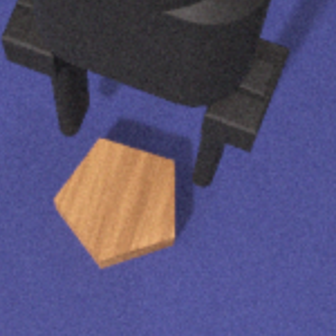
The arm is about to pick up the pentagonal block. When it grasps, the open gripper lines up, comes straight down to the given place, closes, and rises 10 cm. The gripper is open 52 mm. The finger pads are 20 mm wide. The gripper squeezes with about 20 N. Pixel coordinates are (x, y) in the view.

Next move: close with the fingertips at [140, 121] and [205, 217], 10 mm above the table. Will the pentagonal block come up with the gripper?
No
